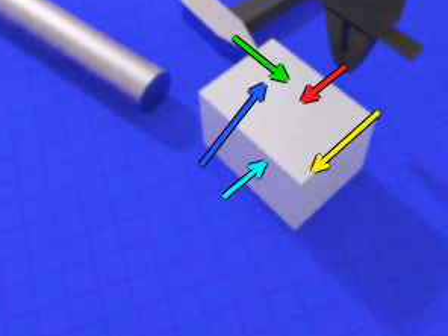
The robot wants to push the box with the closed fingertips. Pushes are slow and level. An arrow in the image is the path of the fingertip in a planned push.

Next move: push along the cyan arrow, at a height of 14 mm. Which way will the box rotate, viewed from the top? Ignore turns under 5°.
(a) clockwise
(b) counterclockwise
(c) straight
c
